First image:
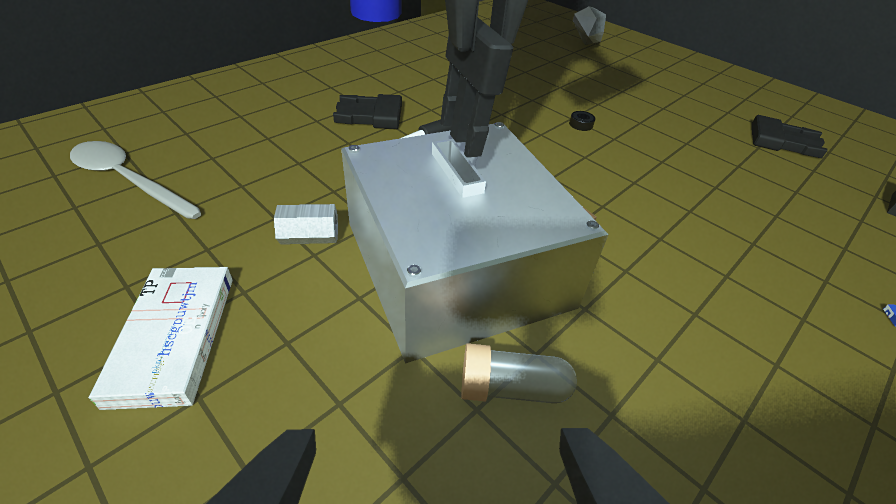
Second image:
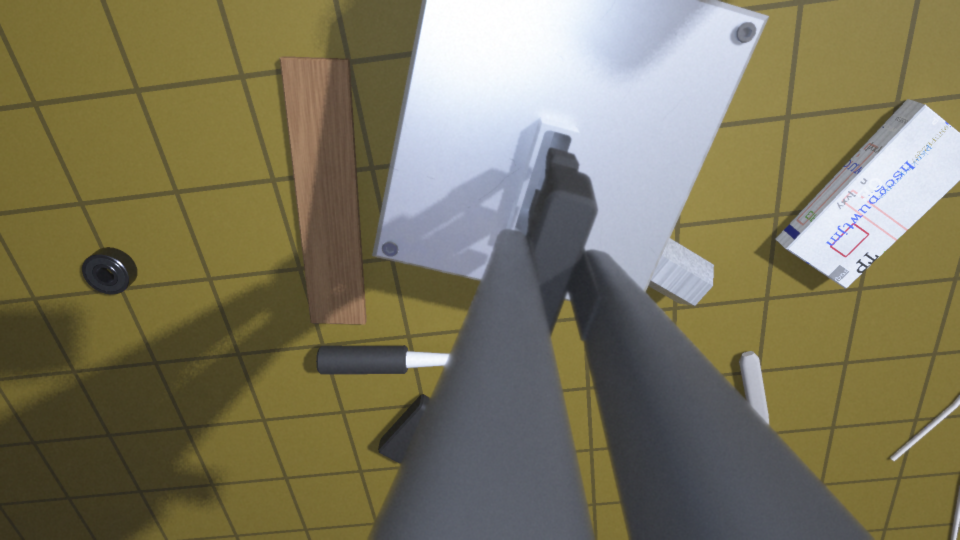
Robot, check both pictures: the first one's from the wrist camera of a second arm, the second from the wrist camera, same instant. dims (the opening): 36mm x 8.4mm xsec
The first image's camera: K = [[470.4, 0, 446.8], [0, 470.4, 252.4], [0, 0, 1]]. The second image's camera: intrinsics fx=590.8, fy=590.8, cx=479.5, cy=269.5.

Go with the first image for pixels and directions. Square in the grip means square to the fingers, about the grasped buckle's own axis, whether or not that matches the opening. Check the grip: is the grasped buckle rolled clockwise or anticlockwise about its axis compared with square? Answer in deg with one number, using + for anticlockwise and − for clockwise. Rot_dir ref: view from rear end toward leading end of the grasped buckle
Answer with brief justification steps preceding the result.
Across its leading end, its midline runs from (452, 139) to (467, 138)
Square in the fingers, that would run from (452, 139) to (467, 138)
So it's rolled about 0°
Answer: 0
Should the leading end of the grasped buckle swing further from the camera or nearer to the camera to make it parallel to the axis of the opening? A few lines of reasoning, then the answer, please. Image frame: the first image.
If it were straight, the grasped buckle would be seen about 60° from end-on
It's seen about 62° from end-on
Its rear end leans 62 - 60 = 2° further from the camera, so its leading end points nearer to the camera
Answer: further
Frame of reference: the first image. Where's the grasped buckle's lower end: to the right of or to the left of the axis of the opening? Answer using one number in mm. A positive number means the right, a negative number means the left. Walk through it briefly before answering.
Leading end at (460, 138), opening at (457, 160)
Gap along the axis ≈ 12.2 mm
Pushed straight in, it lands at (458, 161)
Its miss has a component of 0.3 px to the right
Scale that way ≈ 2.07 px/mm
Offset = 0.3 / 2.07 = 0.1 mm
Answer: 0.1
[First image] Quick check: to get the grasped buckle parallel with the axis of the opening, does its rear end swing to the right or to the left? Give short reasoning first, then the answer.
Leading end at (460, 138)
30 mm back along its center line: (472, 75)
If it were straight, that would be at (465, 75)
The difference has a component of 6.4 px to the right
At about 2.38 px/mm, that's 6.4 / 2.38 = 2.7 mm
Its rear end leans asin(2.7 / 30) = 5° that way, so its leading end points to the left
Answer: left
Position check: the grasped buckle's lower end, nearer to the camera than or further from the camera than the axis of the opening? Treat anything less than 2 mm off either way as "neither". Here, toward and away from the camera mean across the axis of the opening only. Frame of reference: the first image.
neither
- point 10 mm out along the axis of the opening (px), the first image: (459, 142)
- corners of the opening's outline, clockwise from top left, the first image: (436, 143), (451, 140), (481, 180), (465, 183)
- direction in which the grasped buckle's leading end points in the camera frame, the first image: [-0.15, 0.73, 0.66]
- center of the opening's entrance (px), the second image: (540, 189)
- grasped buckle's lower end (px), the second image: (545, 203)
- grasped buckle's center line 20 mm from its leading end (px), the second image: (545, 229)
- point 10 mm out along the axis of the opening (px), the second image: (544, 201)
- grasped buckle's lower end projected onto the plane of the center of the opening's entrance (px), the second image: (541, 188)
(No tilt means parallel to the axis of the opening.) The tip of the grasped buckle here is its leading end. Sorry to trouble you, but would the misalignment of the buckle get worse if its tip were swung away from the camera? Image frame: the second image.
Yes
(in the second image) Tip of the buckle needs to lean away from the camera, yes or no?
No
